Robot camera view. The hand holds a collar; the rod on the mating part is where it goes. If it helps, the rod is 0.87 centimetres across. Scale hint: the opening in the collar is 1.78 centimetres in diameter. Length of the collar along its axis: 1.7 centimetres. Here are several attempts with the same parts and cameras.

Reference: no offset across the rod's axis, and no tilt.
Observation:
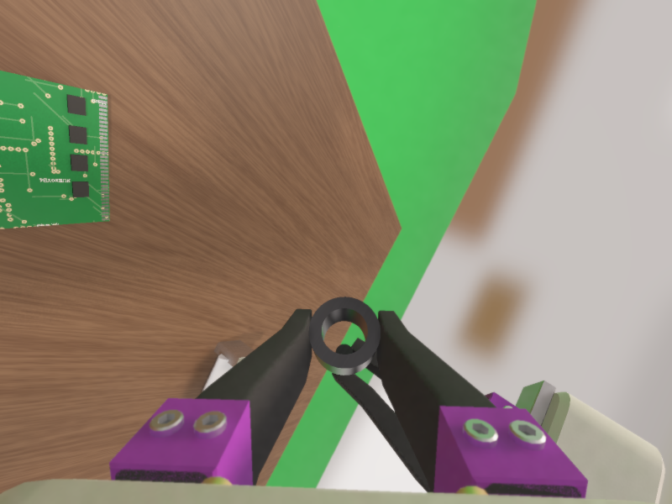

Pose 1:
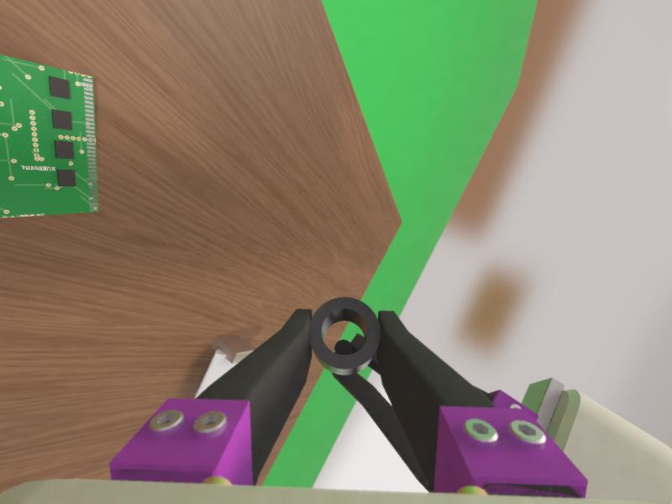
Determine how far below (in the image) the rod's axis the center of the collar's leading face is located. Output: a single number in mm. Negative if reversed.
0
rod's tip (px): (343, 348)
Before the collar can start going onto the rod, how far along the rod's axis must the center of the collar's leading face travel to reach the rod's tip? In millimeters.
Hard to tell from nearly end-on: roughly 9 to 26 mm. A side view would settle it.

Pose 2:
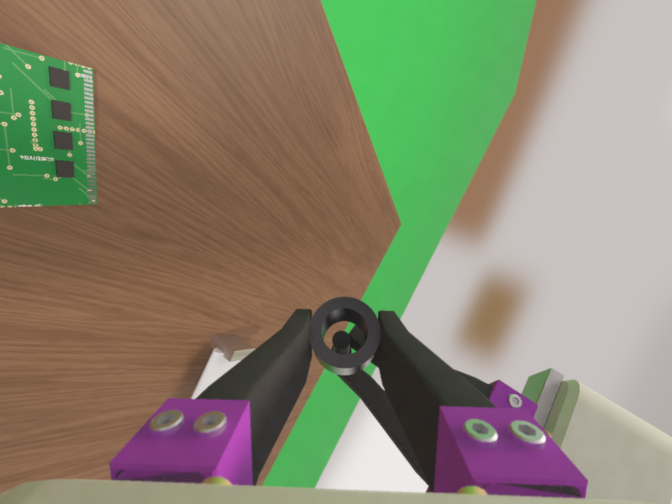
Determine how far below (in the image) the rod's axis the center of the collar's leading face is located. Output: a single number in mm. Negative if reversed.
4
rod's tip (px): (341, 339)
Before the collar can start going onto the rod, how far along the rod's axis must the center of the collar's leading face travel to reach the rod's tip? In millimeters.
Hard to tell from nearly end-on: roughly 6 to 22 mm. A side view would settle it.

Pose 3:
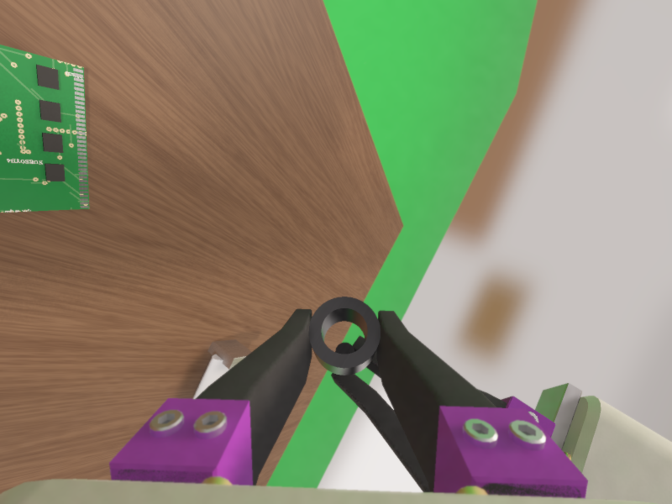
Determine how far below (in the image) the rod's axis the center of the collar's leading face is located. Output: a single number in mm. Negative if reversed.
-3
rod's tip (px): (344, 352)
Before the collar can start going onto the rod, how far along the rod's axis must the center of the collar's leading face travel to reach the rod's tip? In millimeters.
Hard to tell from nearly end-on: roughly 2 to 17 mm. A side view would settle it.

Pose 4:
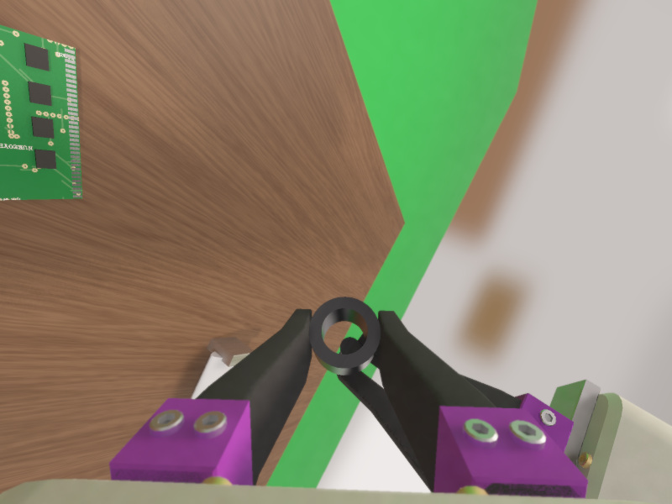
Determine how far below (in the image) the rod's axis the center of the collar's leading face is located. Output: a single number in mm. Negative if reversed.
-2
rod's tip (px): (350, 347)
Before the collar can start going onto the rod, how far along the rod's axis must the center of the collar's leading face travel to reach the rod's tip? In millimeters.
Hard to tell from nearly end-on: roughly 0 to 9 mm. A side view would settle it.

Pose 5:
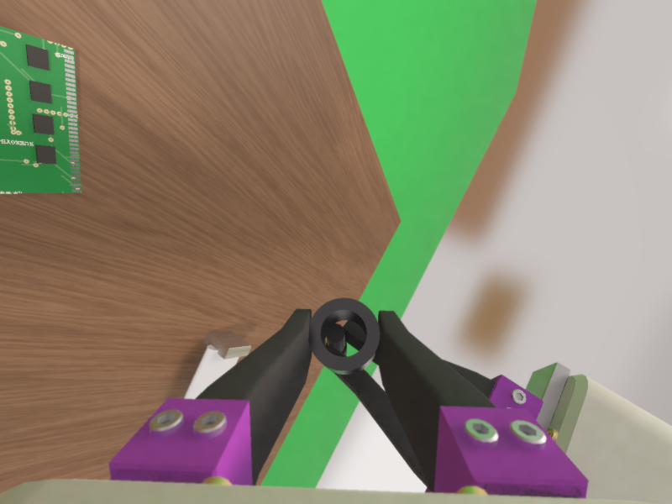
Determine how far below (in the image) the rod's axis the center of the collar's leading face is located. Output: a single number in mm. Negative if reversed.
4
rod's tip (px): (335, 332)
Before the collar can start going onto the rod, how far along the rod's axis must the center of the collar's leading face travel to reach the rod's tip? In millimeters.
Hard to tell from nearly end-on: roughly 0 to 13 mm. A side view would settle it.

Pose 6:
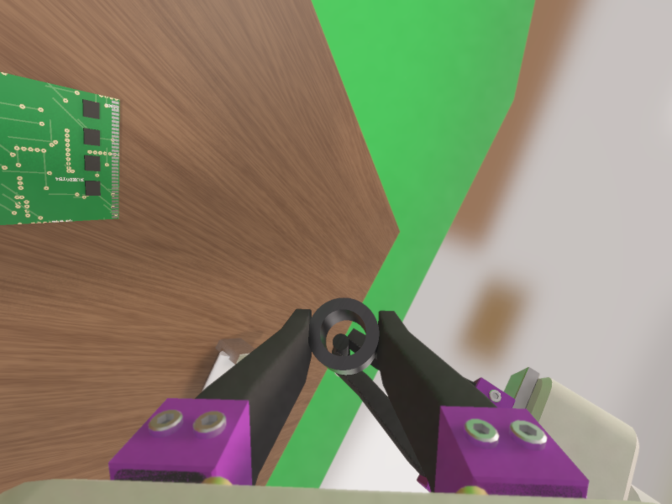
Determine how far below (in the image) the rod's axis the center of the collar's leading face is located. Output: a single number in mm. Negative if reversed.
7
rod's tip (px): (340, 341)
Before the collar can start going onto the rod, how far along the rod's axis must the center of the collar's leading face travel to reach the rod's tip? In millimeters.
Hard to tell from nearly end-on: roughly 22 to 40 mm. A side view would settle it.

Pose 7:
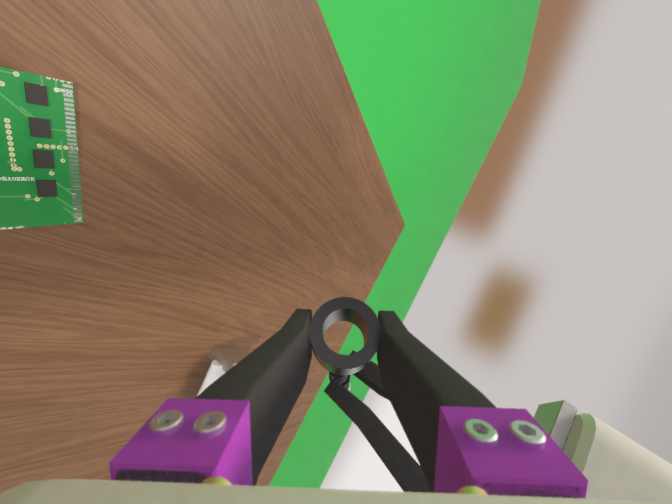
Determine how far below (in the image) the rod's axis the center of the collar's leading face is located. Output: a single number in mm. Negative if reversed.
-9
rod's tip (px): (337, 367)
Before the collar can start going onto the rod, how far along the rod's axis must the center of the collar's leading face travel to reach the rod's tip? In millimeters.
Hard to tell from nearly end-on: roughly 4 to 20 mm. A side view would settle it.
